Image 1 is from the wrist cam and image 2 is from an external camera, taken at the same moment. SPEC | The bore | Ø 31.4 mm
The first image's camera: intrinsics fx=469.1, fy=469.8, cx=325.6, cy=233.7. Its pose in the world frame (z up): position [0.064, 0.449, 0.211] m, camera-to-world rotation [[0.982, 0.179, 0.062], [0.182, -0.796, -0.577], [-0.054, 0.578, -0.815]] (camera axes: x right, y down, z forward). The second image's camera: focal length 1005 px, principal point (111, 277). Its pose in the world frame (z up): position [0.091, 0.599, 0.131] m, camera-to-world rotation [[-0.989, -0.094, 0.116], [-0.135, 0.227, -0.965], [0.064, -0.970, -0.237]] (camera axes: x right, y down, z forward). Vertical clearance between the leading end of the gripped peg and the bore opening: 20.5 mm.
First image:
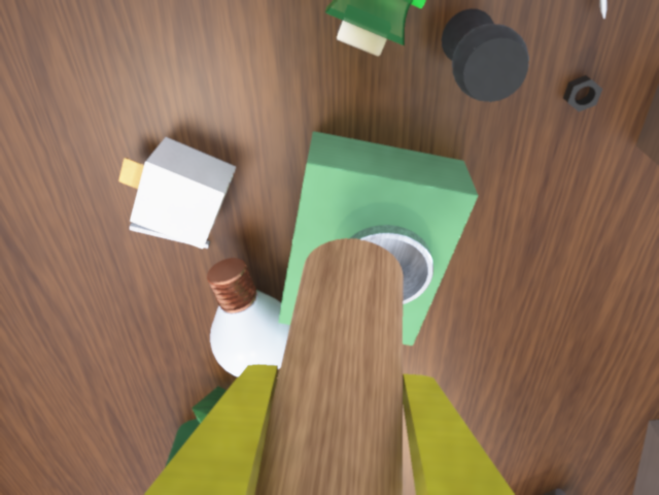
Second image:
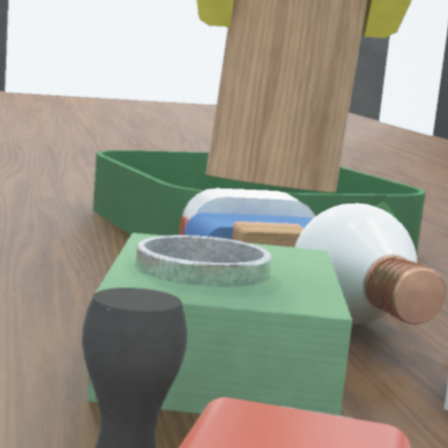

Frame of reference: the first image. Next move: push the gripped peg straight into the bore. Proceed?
Not yet. Swing the gripped peg's back end 5 deg right and 5 deg toward the camera, pivoting on its tip. Move the gripped peg 11 mm right and 16 mm away from the camera. Then push it straight in.
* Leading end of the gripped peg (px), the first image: (352, 276)
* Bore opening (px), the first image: (384, 273)
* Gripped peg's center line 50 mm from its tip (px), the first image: (334, 429)
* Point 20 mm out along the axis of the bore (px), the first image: (387, 312)
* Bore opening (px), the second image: (204, 249)
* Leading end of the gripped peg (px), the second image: (270, 182)
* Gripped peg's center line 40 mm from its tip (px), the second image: (296, 13)
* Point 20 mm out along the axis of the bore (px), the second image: (210, 172)
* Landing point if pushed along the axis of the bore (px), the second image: (261, 265)
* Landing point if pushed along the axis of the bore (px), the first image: (352, 237)
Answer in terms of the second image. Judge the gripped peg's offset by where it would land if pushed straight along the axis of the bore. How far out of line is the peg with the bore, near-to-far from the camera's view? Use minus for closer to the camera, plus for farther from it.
-13 mm
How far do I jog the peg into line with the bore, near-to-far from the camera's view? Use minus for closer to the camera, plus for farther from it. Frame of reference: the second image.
+13 mm
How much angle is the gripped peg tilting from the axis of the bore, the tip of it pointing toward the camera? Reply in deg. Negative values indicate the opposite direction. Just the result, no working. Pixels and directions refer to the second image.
6
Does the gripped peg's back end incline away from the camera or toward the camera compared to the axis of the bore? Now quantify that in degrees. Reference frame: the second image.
Away, 6 deg
